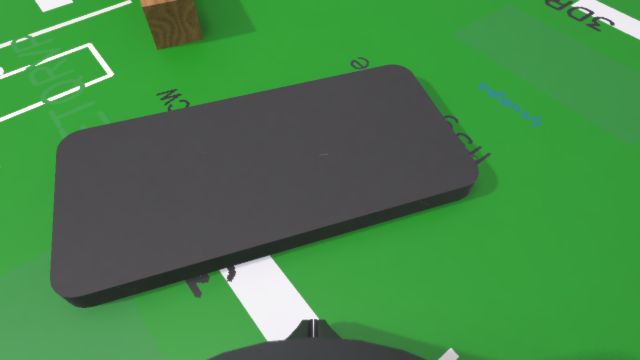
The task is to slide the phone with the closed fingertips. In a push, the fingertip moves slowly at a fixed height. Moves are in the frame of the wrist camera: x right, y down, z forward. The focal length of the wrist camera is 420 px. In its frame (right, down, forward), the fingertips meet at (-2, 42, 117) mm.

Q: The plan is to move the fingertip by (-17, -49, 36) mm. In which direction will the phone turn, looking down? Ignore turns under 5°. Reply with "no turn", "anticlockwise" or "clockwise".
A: no turn

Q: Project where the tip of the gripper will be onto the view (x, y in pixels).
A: (269, 161)

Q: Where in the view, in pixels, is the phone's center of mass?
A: (266, 163)

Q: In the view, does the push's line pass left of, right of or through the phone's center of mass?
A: Through it
